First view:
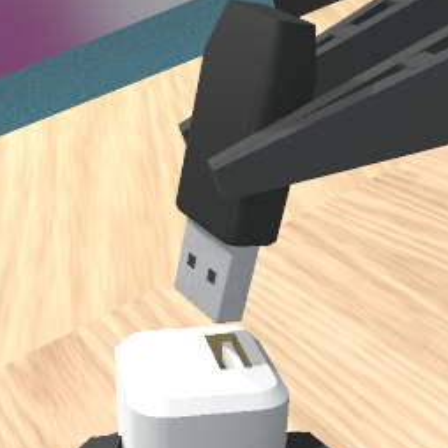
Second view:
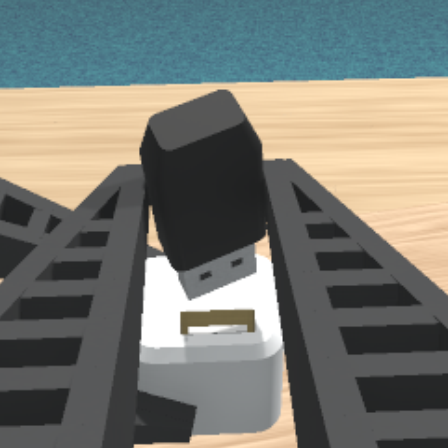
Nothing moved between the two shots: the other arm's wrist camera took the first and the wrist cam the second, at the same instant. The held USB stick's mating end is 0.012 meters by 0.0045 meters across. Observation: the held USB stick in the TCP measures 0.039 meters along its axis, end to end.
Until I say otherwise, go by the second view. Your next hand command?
Tilt the held USB stick's tail end 3° right and 10° away from the camera, pivoting on its leading end. Roll it 21° clockwise, as seen from its tail end. Move the held USB stick 3 mm towards the camera. Then guide it straight in.

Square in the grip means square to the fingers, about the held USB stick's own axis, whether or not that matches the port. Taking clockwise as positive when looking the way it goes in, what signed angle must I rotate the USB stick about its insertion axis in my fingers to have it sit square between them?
22°

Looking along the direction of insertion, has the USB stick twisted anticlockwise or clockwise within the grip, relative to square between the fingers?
anticlockwise
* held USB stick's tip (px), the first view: (206, 304)
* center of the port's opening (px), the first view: (227, 350)
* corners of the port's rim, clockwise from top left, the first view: (203, 334), (234, 332), (253, 367), (220, 370)
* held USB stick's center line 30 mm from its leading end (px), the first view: (253, 91)
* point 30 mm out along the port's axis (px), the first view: (233, 145)
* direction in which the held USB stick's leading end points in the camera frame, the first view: [-0.20, 0.83, 0.52]
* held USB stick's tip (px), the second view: (217, 276)
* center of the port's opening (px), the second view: (217, 321)
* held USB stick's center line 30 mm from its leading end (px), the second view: (202, 163)
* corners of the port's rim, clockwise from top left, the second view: (179, 311), (254, 308), (256, 332), (180, 335)
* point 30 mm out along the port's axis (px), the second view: (213, 189)
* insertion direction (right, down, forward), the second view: [0.01, 0.72, 0.70]
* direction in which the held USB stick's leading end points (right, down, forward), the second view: [0.06, 0.58, 0.81]
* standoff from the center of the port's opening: 7 mm
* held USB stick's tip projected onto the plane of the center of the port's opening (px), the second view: (218, 306)
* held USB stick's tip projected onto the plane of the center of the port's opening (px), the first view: (206, 351)

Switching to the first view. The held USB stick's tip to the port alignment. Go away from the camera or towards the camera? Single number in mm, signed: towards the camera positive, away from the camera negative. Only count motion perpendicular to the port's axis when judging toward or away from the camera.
0

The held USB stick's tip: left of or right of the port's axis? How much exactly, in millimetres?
left, 3 mm

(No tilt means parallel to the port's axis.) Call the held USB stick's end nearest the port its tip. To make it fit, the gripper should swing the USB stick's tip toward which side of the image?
Right

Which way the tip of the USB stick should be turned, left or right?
It should be turned to the right.
